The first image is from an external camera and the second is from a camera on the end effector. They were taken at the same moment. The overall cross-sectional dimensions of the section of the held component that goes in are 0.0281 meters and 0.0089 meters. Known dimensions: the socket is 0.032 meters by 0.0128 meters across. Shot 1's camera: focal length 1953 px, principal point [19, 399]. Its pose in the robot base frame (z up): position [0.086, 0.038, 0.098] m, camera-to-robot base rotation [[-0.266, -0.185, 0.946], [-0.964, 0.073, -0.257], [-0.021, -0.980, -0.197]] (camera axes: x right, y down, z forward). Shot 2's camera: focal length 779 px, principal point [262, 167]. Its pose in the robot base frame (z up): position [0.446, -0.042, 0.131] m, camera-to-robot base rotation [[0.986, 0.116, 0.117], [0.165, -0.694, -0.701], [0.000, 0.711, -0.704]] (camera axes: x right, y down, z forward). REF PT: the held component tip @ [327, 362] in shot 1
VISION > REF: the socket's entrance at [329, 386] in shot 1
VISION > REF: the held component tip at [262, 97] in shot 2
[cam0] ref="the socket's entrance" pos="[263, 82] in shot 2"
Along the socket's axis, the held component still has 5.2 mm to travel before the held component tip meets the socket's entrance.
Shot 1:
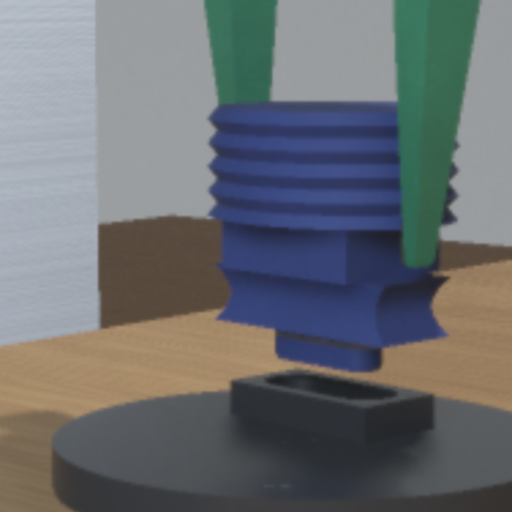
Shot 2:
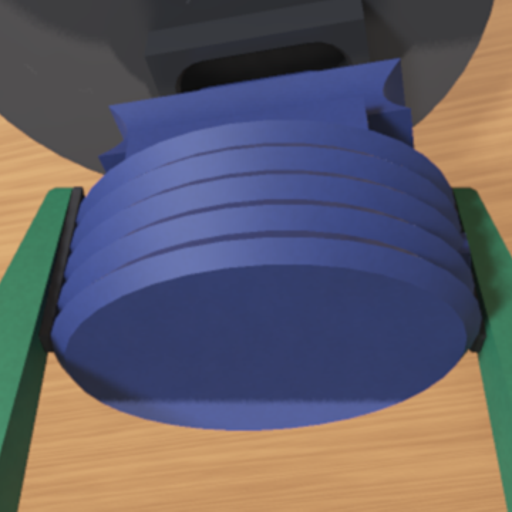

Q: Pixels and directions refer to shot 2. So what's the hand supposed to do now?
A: It's lined up and straight, so guide it straight in.

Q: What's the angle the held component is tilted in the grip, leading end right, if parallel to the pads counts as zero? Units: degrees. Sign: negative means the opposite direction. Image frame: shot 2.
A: 0

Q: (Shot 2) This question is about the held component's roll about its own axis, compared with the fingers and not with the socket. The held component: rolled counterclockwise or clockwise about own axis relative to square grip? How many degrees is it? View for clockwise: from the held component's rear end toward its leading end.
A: Counterclockwise, 12 degrees

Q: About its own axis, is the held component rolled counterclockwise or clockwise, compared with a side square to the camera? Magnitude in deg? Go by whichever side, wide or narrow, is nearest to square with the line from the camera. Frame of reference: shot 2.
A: Counterclockwise, 12 degrees

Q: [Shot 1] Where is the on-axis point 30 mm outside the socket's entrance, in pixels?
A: [331, 245]

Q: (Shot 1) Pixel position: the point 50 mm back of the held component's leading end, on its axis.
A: [330, 123]

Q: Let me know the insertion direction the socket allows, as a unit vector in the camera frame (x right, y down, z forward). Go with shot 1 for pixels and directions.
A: [0.02, 0.98, 0.20]

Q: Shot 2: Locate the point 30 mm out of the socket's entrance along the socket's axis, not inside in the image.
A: [263, 201]

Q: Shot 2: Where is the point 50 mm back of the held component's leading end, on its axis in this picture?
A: [262, 336]

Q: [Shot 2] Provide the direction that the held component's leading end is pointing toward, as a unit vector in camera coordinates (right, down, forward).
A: [0.00, -0.71, 0.70]

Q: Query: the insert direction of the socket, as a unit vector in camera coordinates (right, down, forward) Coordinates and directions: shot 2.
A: [0.00, -0.71, 0.70]

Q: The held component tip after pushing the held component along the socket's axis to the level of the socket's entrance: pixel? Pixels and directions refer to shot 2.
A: [262, 79]

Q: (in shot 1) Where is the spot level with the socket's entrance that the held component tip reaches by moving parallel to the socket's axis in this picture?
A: [327, 387]
